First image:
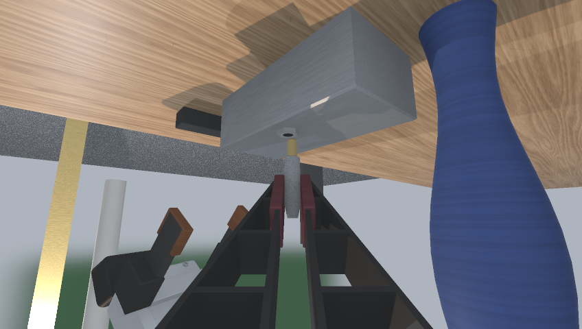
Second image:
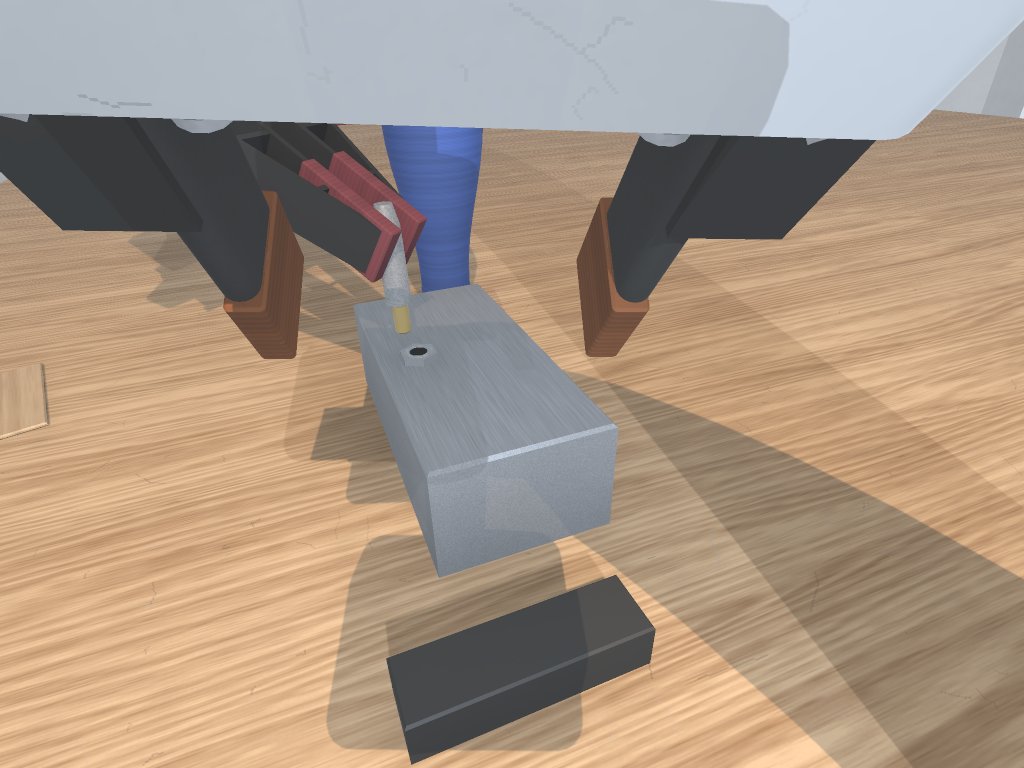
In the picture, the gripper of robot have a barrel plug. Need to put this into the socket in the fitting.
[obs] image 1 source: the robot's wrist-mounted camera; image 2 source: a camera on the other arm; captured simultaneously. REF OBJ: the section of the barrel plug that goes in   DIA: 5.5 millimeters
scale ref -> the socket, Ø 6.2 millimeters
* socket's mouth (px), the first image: [288, 135]
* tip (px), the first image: [291, 139]
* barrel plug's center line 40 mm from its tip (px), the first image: [292, 210]
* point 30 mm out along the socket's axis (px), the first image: [288, 184]
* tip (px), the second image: [404, 331]
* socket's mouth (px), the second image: [418, 351]
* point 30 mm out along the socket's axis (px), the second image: [408, 268]
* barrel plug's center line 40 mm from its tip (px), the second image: [384, 215]
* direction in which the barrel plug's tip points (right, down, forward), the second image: [0.07, 0.87, 0.49]
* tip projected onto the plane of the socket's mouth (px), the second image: [405, 344]
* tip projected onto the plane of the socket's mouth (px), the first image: [291, 131]
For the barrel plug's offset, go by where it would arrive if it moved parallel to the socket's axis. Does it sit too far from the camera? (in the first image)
No.
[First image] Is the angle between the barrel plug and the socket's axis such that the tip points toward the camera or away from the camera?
away
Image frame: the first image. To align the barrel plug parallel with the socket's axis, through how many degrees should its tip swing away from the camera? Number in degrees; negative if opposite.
-3
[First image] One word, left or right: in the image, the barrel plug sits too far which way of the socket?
right
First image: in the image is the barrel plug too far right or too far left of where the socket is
too far right
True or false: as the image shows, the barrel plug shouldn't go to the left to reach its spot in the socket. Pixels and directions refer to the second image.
True
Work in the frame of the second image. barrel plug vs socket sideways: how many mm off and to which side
4.1 mm, left
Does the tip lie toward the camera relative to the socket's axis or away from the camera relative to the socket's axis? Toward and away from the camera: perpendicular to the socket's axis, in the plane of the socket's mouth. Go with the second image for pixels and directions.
away
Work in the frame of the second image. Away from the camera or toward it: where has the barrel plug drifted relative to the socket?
Away from it
